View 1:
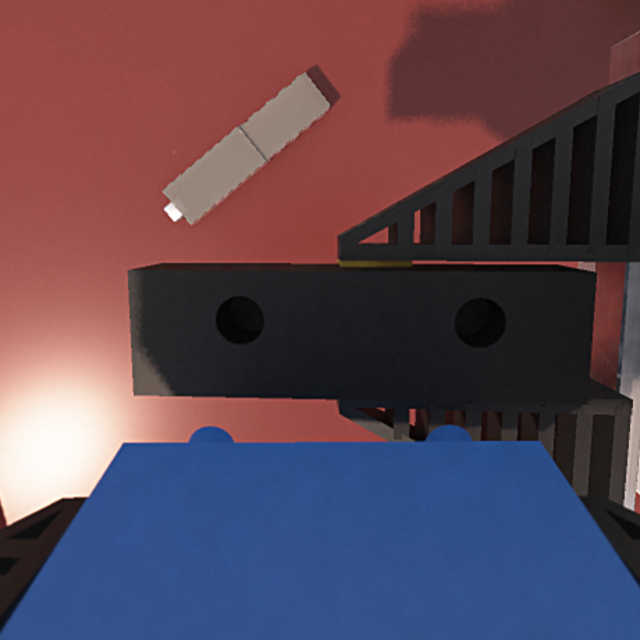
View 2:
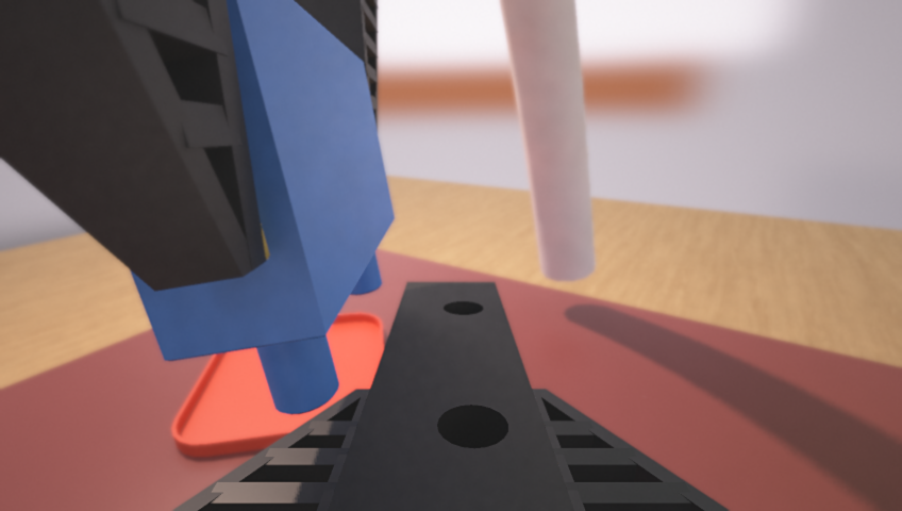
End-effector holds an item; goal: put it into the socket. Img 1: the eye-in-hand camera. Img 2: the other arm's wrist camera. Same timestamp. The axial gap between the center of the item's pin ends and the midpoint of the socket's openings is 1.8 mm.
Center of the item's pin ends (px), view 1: (329, 445)
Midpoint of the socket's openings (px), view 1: (358, 321)
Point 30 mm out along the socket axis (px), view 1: (360, 360)
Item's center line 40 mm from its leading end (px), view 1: (331, 624)
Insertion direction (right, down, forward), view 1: [0.07, -0.14, 0.99]
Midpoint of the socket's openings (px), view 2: (466, 350)
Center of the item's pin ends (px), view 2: (343, 329)
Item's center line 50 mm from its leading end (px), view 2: (271, 43)
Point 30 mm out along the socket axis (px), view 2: (468, 179)
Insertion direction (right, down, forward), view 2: [0.00, 0.97, 0.23]
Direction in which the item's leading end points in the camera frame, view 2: [0.16, 0.95, 0.27]
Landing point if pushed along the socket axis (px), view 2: (344, 338)
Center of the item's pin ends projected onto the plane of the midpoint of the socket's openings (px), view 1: (329, 441)
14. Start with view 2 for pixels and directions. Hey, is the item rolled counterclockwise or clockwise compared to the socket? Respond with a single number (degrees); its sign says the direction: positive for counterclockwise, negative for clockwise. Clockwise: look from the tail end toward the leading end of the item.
1
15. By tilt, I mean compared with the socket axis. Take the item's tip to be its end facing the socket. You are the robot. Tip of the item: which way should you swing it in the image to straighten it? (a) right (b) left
b
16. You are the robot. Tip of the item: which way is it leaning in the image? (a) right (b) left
a
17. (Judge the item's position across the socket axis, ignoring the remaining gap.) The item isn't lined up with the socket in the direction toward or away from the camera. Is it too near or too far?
Too far
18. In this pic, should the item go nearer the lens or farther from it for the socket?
Nearer
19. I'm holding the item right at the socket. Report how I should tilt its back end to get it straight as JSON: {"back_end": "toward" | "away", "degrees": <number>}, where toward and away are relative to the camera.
{"back_end": "away", "degrees": 2}
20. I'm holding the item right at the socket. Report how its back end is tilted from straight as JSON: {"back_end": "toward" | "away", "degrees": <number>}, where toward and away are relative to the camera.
{"back_end": "toward", "degrees": 2}
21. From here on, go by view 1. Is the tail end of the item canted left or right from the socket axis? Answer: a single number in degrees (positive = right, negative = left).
3
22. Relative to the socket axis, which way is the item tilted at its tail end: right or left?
Right
